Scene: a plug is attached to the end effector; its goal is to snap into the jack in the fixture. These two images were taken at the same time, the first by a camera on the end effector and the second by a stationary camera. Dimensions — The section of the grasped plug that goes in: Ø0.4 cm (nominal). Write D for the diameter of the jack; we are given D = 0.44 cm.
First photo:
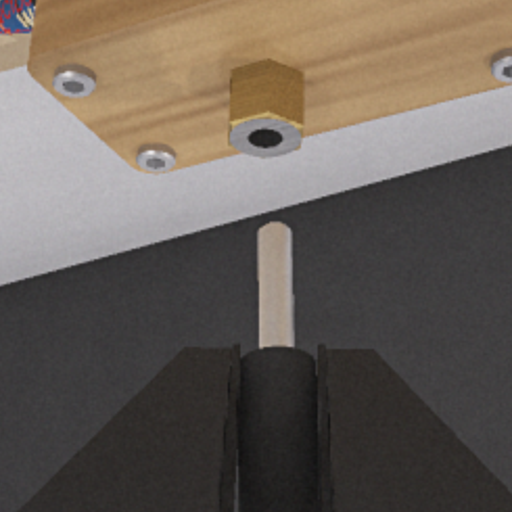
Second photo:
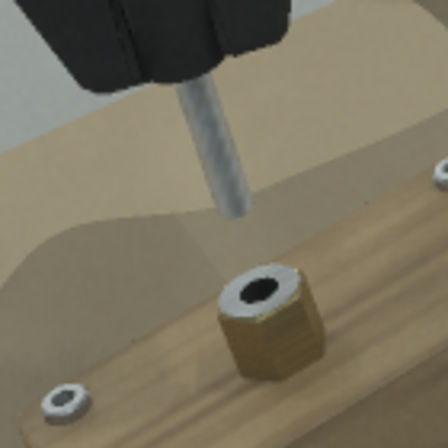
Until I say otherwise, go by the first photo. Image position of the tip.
(274,228)

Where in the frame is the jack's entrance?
(265,138)

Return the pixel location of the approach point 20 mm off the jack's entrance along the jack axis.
(262,284)

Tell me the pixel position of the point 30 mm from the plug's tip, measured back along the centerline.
(279,466)

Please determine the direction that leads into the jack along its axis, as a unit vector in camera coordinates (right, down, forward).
[0.01, -0.83, 0.56]

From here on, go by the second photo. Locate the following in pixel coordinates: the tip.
(237,212)

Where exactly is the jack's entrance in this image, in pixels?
(259,290)

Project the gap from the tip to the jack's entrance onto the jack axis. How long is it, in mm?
11 mm

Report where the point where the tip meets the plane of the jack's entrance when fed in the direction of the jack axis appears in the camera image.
(271,299)

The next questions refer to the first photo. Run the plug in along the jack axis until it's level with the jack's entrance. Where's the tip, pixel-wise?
(275,148)

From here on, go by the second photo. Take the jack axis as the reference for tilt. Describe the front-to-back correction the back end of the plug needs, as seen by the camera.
Leaning toward the camera

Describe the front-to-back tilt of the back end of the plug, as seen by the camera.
Leaning away from the camera

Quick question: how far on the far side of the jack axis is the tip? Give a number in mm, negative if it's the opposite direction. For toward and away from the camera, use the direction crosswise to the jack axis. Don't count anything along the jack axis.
-2

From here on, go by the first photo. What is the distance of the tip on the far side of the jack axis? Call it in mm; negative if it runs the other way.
2

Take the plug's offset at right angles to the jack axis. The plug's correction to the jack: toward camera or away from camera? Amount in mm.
Toward camera, 2 mm.

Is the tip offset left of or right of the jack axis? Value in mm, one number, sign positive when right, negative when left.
1

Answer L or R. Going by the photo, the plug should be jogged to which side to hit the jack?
L
